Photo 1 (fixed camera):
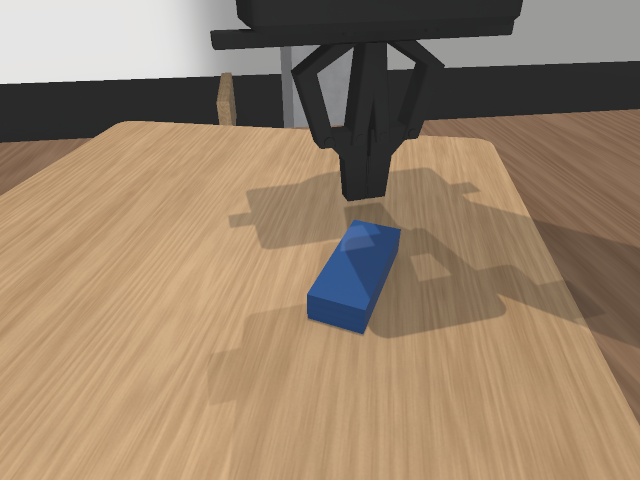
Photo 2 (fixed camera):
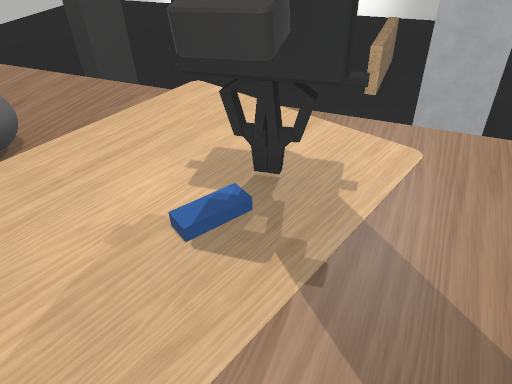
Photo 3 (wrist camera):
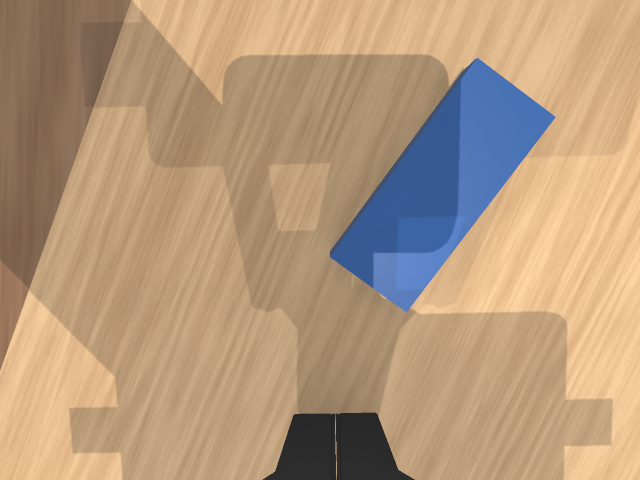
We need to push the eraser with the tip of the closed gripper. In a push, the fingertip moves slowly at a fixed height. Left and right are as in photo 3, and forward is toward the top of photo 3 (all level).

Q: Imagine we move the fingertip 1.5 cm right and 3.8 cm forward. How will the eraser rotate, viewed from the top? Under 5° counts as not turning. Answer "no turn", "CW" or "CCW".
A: no turn
